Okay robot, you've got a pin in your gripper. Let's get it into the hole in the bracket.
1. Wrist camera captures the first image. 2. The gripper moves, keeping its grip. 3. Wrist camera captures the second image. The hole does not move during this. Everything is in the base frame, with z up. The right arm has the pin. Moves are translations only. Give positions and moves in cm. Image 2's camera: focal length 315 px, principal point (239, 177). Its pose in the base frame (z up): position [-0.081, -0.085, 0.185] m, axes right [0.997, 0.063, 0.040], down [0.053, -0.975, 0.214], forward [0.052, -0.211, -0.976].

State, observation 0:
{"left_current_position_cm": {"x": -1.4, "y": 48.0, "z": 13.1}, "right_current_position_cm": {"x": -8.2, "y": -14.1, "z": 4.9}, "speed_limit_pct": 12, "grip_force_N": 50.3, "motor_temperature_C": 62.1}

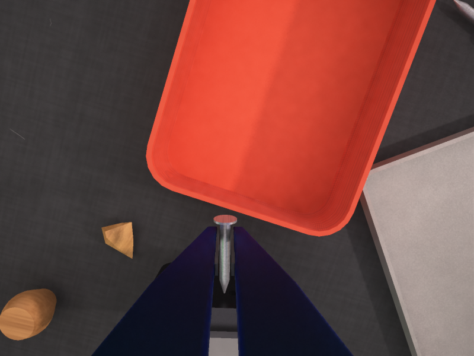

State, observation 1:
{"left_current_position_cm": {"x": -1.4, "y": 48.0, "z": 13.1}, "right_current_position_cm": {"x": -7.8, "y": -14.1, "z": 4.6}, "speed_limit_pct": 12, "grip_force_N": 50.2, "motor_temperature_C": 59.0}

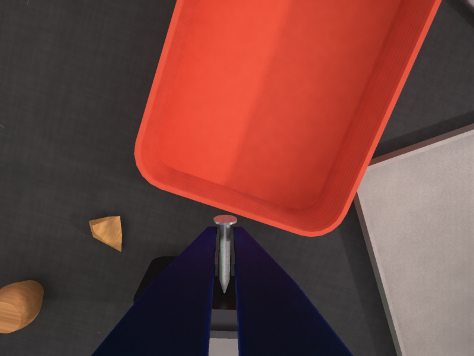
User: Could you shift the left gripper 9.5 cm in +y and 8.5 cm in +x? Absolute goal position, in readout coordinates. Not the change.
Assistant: {"x": 7.1, "y": 57.5, "z": 13.1}

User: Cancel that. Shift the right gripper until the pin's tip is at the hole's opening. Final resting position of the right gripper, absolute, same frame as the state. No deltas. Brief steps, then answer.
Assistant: Now at {"x": -7.8, "y": -14.1, "z": 4.6}
Move by {"x": 0.0, "y": -0.3, "z": -0.5}
x: -7.8 + 0.0 = -7.8
y: -14.1 - 0.3 = -14.4
z: 4.6 - 0.5 = 4.1
=> {"x": -7.8, "y": -14.4, "z": 4.1}

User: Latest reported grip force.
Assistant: 50.2 N
